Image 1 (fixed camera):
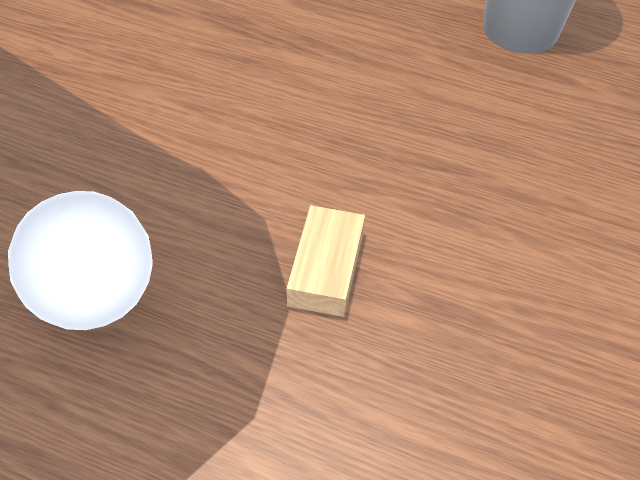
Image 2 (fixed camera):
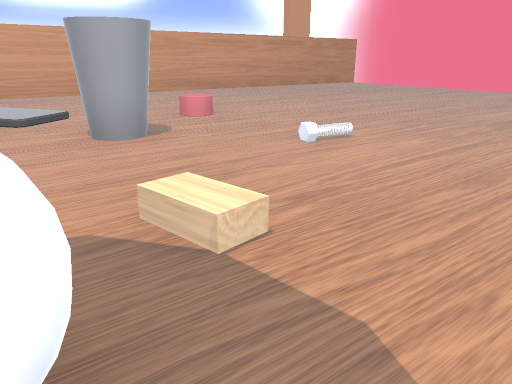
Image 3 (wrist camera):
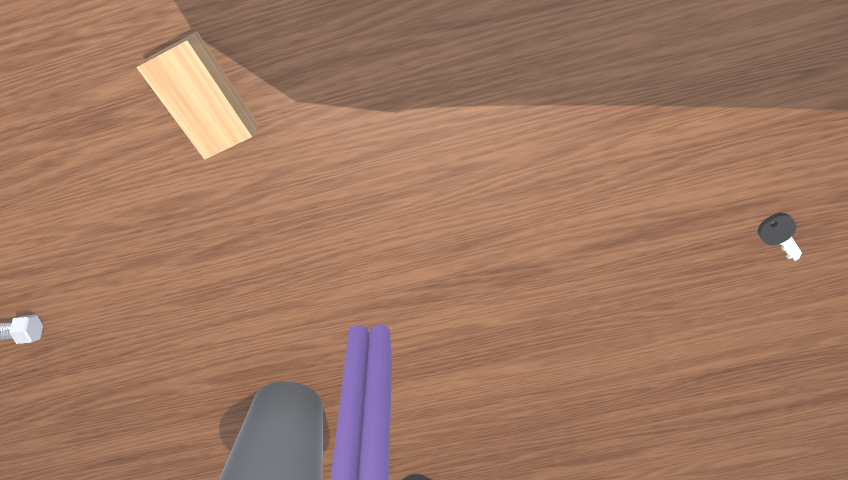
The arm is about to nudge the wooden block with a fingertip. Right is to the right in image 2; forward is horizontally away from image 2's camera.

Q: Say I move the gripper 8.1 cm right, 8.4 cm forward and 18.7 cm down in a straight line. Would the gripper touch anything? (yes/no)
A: no
